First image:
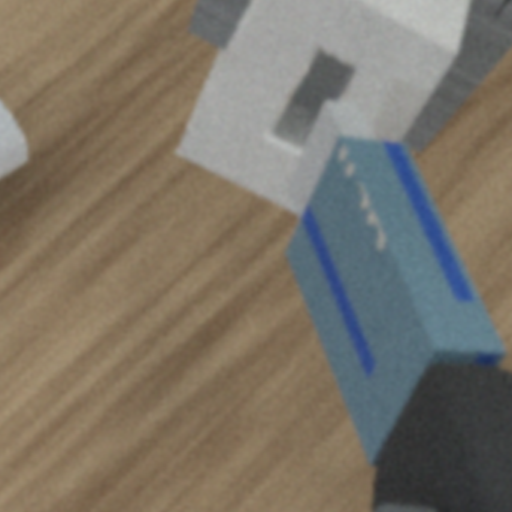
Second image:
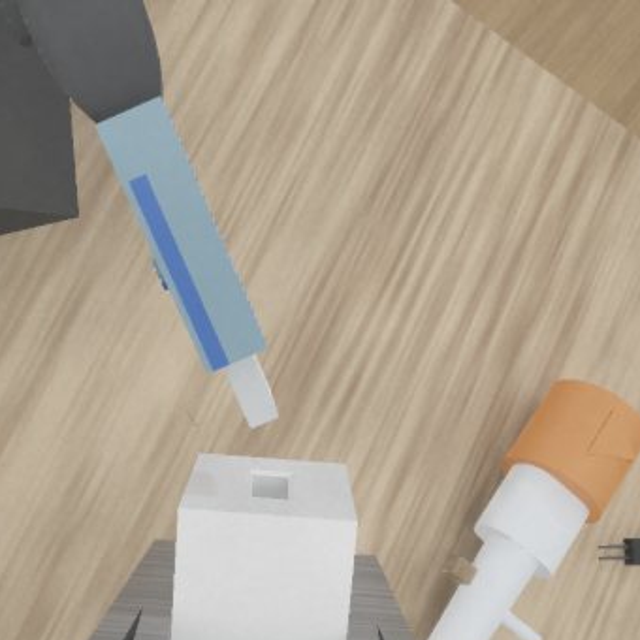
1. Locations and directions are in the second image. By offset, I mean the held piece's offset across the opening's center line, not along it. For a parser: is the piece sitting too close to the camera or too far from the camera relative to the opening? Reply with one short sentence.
It is too close to the camera.
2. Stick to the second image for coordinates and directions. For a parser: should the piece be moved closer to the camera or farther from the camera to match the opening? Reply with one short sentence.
It should be moved farther from the camera.
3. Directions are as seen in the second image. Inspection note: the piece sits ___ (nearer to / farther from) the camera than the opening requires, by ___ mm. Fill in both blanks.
Nearer to, 3 mm
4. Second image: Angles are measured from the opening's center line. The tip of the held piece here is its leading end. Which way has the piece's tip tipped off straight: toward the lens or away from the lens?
Away from the lens, by 6°.
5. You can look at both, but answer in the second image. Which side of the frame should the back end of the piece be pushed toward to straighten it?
Right
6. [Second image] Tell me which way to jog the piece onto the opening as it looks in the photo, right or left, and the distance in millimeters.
Right, 2 millimeters
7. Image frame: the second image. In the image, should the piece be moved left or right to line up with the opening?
Right
